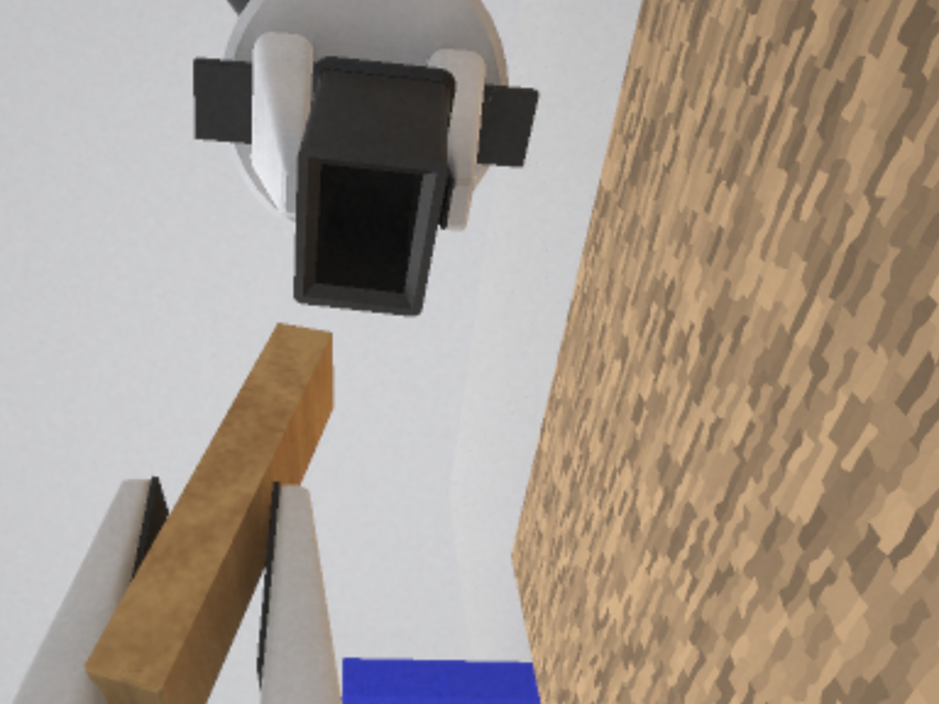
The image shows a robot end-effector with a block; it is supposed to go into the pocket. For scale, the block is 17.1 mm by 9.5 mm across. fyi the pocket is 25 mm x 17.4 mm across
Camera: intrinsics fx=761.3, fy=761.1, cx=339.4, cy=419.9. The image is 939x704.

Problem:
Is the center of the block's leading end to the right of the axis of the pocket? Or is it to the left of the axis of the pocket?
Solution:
left
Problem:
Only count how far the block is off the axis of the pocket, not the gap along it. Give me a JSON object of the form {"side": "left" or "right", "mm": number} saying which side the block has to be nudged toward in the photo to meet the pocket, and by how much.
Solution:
{"side": "right", "mm": 6.3}
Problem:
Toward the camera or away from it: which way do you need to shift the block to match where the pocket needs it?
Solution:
Toward
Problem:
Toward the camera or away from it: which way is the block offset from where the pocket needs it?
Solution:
Away
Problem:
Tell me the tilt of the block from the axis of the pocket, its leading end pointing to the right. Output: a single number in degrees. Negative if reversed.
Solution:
11
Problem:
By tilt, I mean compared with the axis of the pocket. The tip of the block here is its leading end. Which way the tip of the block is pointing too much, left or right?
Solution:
It points too much to the right.
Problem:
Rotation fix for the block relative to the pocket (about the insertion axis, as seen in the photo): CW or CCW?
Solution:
CW
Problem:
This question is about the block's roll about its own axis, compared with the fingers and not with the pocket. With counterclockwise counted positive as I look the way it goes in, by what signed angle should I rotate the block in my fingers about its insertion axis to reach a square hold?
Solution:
-3°
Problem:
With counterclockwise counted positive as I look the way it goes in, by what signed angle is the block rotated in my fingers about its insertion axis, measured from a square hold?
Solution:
3°
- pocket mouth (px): (364, 239)
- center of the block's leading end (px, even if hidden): (307, 364)
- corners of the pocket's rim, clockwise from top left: (320, 169), (423, 181), (403, 299), (313, 289)
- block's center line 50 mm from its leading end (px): (187, 610)
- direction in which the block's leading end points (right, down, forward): [0.29, -0.69, 0.67]
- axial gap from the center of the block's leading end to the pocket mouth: 20.8 mm
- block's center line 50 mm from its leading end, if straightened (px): (258, 626)
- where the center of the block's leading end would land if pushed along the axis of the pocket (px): (321, 291)
